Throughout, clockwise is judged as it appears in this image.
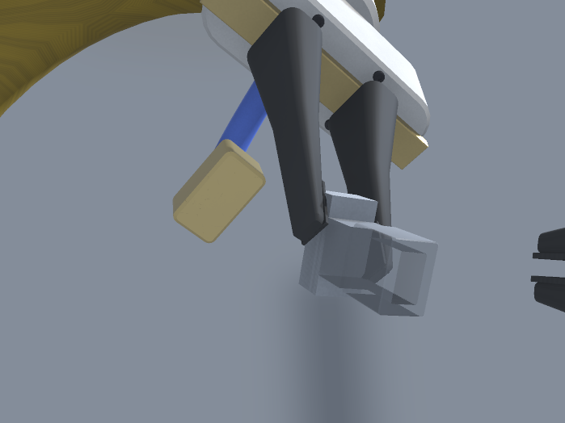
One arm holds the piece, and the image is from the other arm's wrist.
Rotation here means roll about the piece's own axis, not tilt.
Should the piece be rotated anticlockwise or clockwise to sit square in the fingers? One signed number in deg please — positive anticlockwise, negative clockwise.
-25
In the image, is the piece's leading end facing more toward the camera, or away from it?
Toward
